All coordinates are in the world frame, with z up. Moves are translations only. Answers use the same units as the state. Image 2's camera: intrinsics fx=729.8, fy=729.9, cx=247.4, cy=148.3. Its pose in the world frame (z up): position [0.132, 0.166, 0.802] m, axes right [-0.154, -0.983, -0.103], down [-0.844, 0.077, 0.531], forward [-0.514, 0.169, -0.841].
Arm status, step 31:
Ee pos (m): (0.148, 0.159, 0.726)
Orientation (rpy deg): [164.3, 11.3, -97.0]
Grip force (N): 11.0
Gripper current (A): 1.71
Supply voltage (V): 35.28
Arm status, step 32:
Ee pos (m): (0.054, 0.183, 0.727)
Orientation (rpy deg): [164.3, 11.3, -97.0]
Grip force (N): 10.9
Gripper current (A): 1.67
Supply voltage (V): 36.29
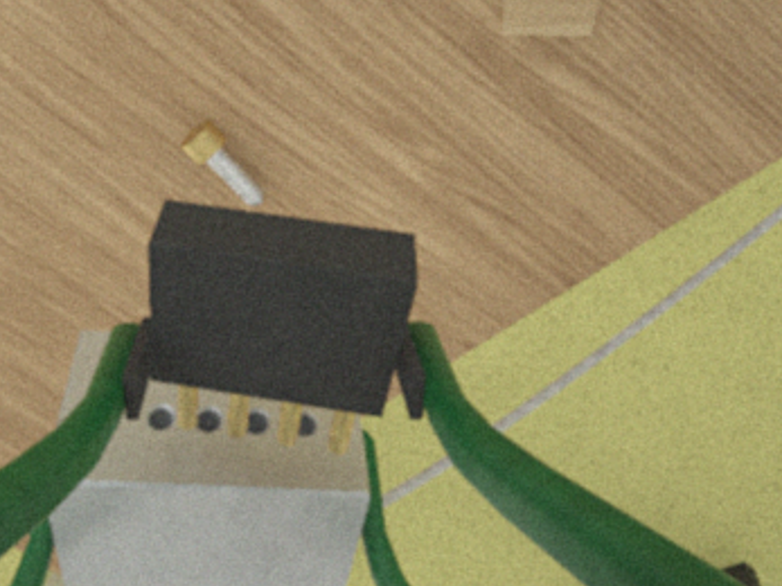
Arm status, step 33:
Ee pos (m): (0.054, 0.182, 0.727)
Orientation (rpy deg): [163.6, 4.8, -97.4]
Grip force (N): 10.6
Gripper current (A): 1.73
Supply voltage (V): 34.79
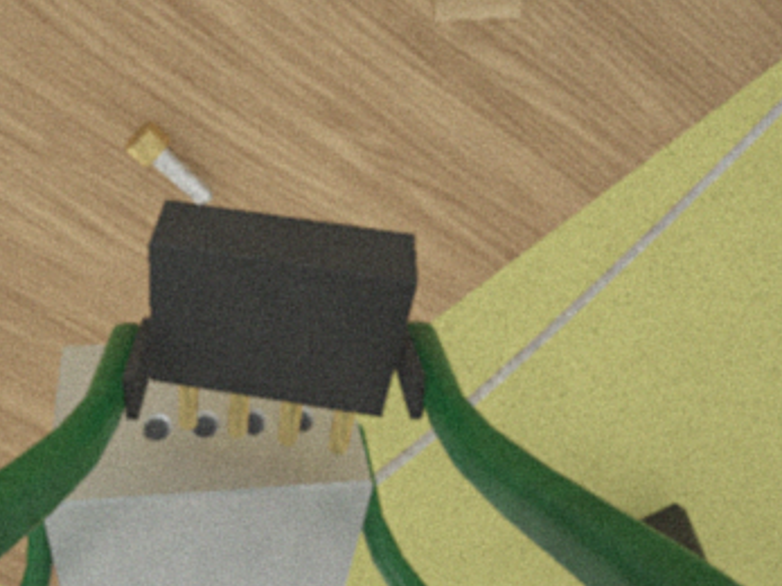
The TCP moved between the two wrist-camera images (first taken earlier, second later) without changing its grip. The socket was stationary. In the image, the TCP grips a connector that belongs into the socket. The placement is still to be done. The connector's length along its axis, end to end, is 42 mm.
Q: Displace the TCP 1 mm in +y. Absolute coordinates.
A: (0.054, 0.183, 0.727)
